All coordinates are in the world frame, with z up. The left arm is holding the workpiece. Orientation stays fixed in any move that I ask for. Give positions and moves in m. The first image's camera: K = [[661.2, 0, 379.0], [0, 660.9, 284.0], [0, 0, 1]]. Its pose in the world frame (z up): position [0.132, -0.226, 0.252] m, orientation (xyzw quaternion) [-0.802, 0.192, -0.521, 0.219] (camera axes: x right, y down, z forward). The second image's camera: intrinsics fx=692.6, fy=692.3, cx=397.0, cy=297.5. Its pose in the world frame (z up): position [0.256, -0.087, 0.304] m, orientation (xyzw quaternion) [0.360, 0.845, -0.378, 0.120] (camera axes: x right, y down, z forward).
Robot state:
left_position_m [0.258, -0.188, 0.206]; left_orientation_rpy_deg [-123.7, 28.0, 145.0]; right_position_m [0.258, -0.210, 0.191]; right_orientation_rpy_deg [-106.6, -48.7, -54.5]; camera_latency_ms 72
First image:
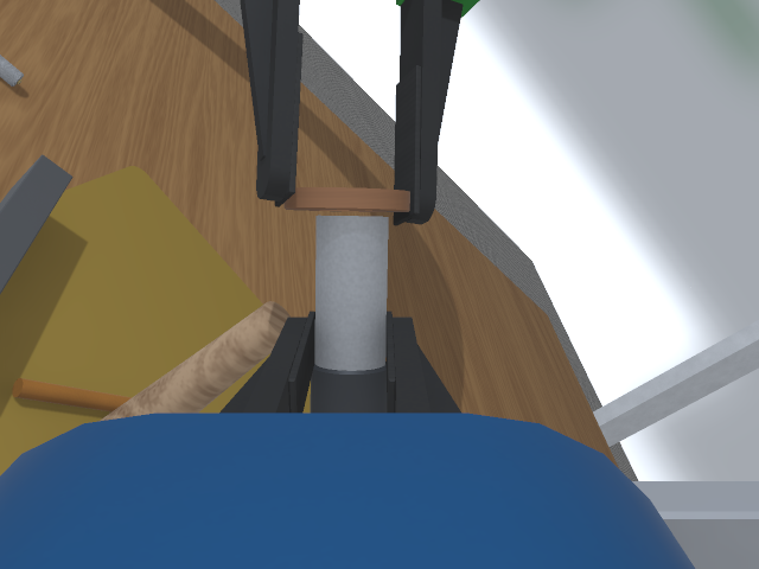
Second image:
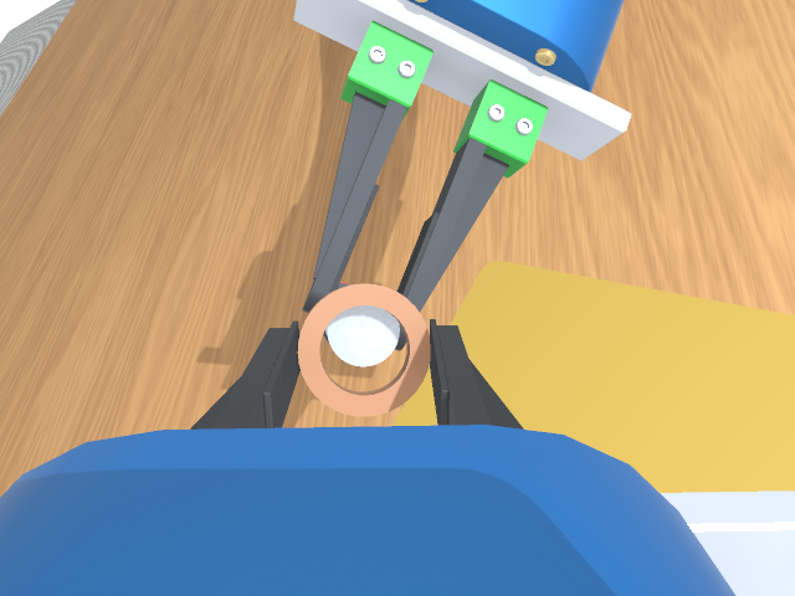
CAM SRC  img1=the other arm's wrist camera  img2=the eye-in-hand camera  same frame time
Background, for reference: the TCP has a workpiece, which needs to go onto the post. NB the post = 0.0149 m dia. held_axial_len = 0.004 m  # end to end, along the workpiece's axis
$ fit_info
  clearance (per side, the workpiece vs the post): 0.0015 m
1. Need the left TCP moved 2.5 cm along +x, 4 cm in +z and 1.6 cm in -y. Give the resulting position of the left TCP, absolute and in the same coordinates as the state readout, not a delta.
[0.283, -0.204, 0.246]
